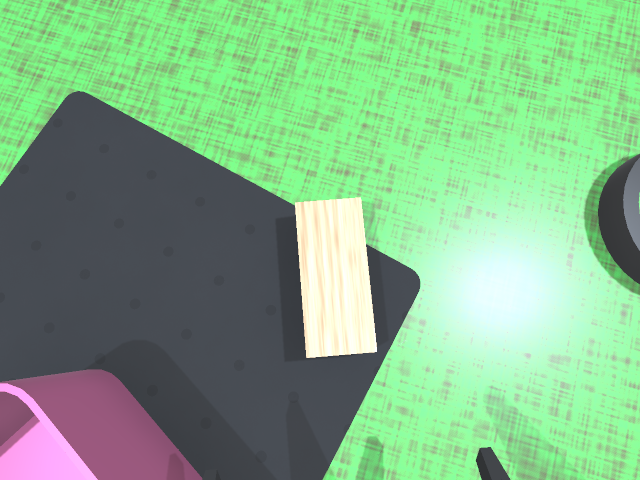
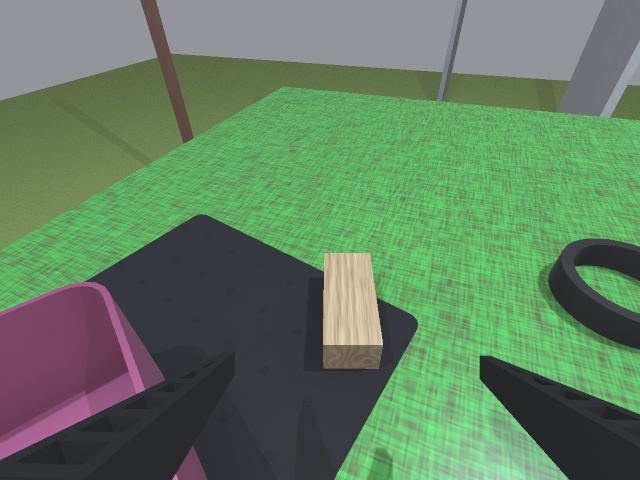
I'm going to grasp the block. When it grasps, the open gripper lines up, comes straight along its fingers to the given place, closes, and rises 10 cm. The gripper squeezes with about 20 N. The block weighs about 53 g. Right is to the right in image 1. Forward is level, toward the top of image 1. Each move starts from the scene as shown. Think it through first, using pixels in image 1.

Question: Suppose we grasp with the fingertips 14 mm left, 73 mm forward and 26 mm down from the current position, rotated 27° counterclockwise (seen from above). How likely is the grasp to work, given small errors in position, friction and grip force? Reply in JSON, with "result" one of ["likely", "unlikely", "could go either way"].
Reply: Open fingertips: (221, 343) and (402, 233)
Their height above the table: 50 mm
Way in: clear.
Between the pads: nothing. They close 24 mm to the side of it.
Answer: {"result": "unlikely"}

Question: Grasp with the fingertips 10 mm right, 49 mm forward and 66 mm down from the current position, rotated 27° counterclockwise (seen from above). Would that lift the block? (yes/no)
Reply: Open fingertips: (278, 388) and (434, 290)
Their height above the table: 11 mm
Way in: clear.
The fingers overlap it by 17 mm from their tips.
They meet a corner or a slope.
That's too steep for friction to hold.
Answer: no
